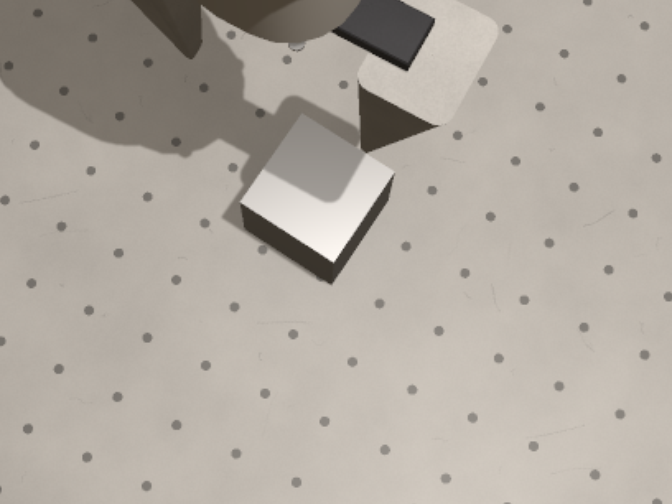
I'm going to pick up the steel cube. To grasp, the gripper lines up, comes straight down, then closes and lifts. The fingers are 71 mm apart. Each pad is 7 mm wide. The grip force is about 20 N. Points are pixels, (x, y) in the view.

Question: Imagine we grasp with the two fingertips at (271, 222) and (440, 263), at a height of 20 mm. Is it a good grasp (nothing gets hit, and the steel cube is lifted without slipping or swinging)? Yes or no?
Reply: No
